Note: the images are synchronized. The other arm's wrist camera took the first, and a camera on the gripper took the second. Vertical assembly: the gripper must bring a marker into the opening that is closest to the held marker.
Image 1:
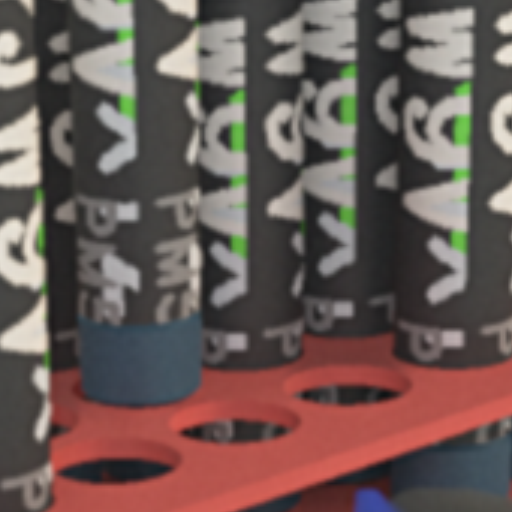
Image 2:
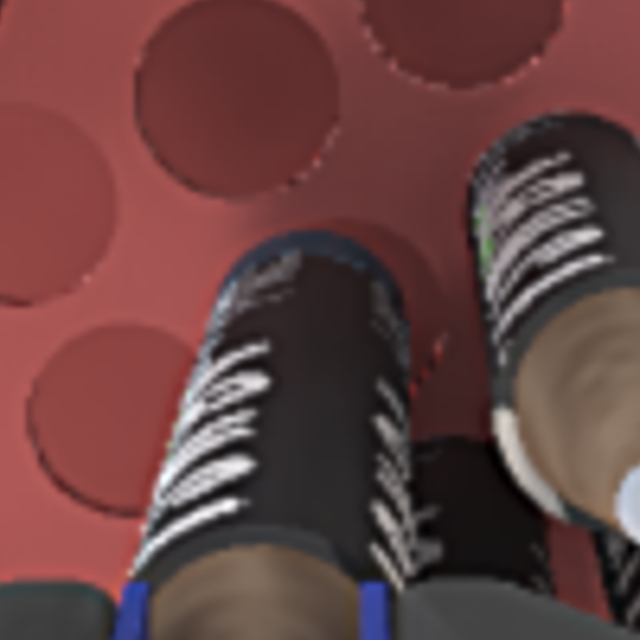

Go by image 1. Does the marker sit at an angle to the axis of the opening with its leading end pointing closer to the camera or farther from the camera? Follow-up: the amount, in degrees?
0 degrees
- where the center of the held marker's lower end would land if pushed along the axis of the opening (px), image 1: (141, 392)
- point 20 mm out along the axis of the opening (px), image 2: (339, 375)
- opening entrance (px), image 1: (133, 386)
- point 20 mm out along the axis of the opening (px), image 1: (129, 237)
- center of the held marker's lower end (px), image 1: (141, 391)
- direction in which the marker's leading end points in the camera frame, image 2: [0.03, -0.31, 0.95]
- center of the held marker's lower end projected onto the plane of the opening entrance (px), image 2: (310, 323)
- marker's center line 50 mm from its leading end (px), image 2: (287, 489)
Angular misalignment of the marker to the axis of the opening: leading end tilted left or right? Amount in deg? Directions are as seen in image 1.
0 degrees
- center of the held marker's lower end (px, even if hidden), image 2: (310, 324)
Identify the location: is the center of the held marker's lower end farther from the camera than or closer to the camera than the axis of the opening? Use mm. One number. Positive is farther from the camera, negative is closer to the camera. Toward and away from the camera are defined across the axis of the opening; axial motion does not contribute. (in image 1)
-2.5
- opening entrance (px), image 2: (344, 319)
